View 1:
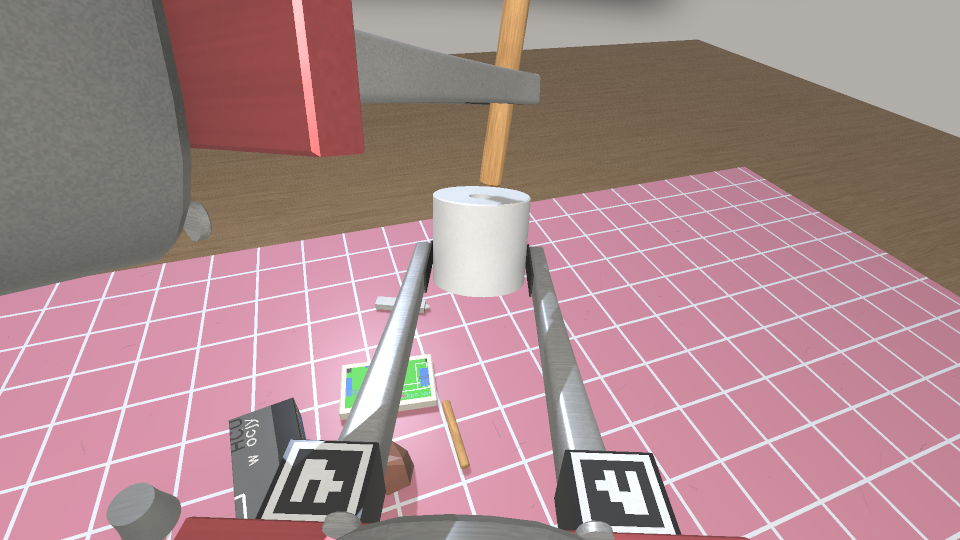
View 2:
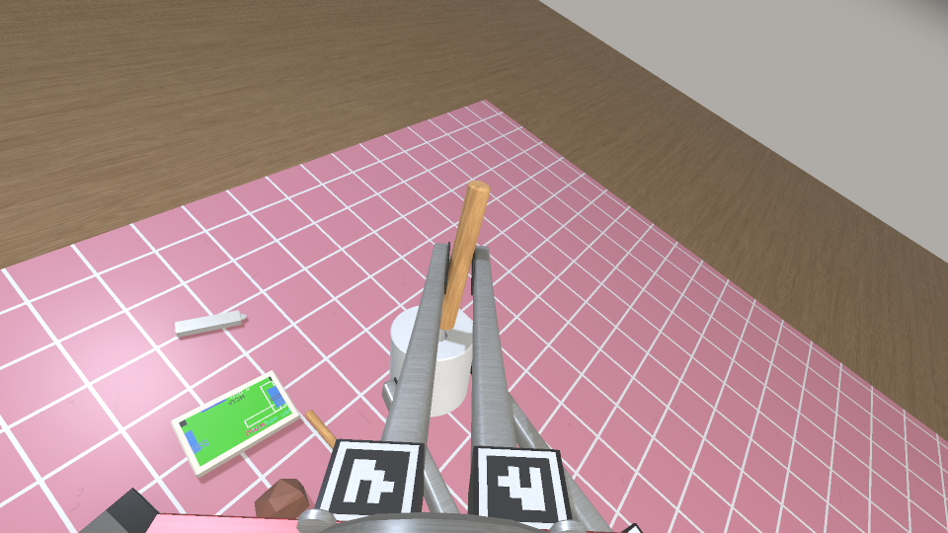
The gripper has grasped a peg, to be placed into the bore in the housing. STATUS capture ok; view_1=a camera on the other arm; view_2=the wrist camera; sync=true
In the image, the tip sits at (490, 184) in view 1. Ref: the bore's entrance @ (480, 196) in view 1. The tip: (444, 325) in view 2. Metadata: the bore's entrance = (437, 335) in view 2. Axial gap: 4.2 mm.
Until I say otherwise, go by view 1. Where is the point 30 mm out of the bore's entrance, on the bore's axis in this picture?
(484, 105)
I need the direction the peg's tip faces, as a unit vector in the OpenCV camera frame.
[-0.13, 0.90, 0.41]
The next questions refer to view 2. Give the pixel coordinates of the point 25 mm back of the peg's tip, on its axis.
(457, 274)
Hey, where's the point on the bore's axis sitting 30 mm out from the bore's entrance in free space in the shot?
(442, 273)
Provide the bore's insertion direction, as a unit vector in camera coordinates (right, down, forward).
[-0.12, 0.84, 0.53]
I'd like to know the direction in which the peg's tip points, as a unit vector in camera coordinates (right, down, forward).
[-0.23, 0.83, 0.51]
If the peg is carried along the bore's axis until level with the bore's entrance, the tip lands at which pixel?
(443, 333)
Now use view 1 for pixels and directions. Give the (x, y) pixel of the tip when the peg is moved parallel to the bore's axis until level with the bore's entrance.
(489, 196)
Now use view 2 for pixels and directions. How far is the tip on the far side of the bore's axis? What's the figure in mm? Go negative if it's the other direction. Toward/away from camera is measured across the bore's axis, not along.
1.6
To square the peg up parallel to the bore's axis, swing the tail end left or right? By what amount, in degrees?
6° left
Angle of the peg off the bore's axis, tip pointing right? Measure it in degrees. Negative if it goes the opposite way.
-6
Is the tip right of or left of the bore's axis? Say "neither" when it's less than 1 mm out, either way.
right
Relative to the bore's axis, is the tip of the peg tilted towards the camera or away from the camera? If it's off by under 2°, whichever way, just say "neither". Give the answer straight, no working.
neither
